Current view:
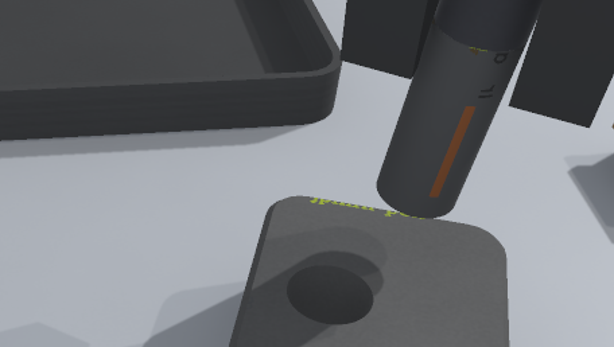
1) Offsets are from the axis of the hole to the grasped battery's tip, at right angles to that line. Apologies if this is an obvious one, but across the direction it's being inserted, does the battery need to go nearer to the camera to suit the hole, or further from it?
nearer
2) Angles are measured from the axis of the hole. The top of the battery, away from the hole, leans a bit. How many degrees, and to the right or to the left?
4.4° to the right
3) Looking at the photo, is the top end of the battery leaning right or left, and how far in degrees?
Right, 4.4°
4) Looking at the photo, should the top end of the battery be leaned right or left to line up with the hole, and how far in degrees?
Left, 4.4°
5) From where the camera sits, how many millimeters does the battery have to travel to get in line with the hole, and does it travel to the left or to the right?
10.0 mm, to the left
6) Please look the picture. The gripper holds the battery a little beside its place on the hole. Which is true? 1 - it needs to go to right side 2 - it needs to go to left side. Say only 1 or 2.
2
